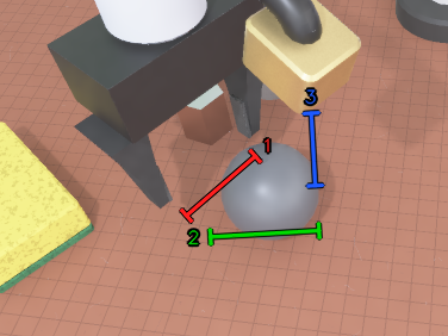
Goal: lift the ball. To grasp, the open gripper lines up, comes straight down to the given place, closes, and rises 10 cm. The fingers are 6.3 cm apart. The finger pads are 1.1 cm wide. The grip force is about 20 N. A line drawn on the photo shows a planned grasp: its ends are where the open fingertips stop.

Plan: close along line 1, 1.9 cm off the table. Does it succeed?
No.
